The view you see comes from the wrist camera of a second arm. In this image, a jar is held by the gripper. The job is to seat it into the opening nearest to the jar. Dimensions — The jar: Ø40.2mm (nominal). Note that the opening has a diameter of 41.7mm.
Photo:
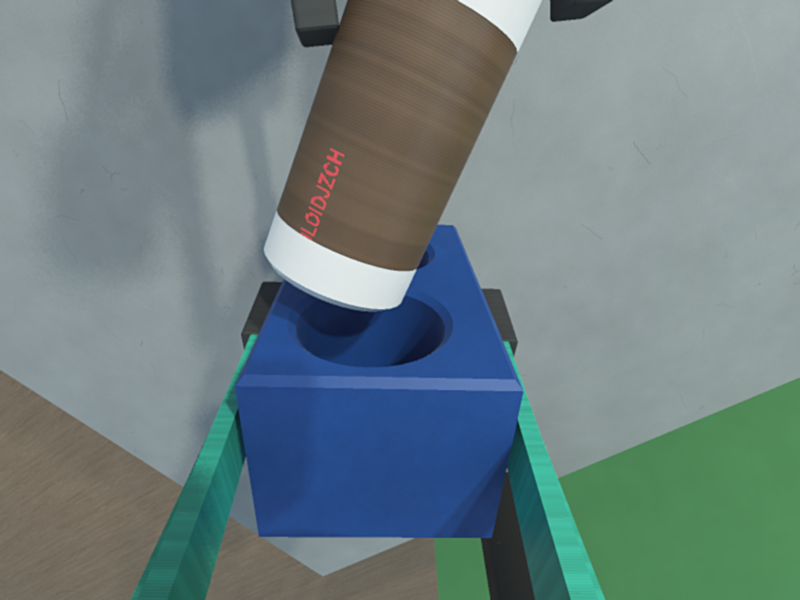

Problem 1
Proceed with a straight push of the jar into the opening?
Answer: No. Tilt the jar's back end 22° left and 5° closer to the camera, pivoting on its leading end. Shift the jar 10 mm right and 7 mm closer to the camera. Then guide it straight in.

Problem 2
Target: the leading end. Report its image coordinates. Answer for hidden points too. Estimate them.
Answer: [333, 277]

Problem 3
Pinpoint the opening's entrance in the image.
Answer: [371, 318]

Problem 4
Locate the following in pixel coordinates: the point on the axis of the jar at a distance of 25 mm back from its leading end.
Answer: [367, 193]

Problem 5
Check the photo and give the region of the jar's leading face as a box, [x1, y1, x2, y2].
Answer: [269, 247, 392, 311]

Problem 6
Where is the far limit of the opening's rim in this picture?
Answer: [368, 284]

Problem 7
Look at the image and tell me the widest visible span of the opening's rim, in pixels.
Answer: 151

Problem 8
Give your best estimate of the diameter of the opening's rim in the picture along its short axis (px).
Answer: 77

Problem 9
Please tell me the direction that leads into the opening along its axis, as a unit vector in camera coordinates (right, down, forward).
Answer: [-0.04, 0.88, 0.47]

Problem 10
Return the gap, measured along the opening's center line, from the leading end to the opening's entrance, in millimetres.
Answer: 9

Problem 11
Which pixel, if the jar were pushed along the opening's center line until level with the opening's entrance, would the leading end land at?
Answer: [334, 306]

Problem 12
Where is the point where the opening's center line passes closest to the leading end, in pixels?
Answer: [371, 287]
